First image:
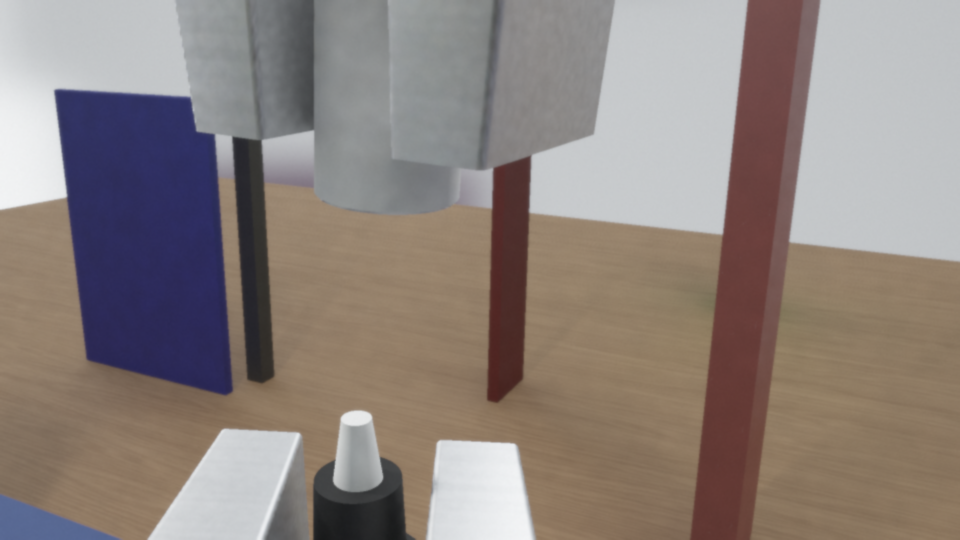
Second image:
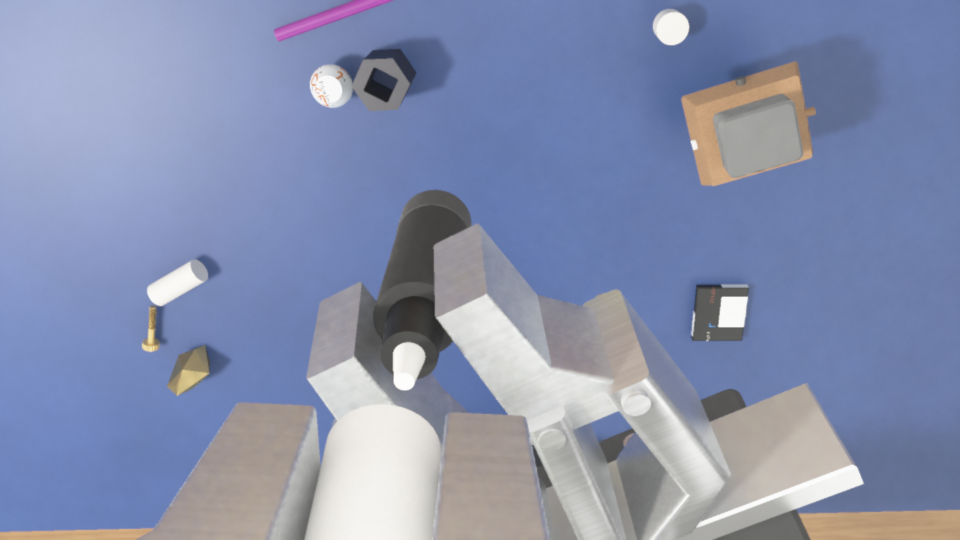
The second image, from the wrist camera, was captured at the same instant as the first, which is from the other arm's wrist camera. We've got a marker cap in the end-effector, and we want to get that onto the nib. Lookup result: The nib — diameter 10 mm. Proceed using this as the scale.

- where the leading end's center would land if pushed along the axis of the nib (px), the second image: [404, 351]

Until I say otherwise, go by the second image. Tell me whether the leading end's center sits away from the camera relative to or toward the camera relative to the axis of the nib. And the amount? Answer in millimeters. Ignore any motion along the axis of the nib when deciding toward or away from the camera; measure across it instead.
toward, 5 mm

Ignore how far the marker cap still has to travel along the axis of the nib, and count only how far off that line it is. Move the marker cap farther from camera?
Yes
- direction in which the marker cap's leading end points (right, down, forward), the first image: [-0.07, 0.94, 0.34]

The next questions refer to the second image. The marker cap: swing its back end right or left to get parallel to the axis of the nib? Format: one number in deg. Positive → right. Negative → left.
-3

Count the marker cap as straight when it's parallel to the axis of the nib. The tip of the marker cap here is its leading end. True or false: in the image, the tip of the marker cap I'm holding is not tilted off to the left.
False
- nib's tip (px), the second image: [404, 381]
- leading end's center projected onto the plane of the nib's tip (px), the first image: [390, 398]
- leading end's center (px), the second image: [383, 449]
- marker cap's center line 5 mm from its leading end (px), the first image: [389, 144]
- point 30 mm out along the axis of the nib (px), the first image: [347, 114]
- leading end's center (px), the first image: [387, 195]
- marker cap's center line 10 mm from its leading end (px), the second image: [376, 508]
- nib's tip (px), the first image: [356, 418]

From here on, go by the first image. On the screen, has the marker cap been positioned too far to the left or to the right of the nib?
It has been positioned too far to the right.

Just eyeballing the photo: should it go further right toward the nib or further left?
It should go further left.
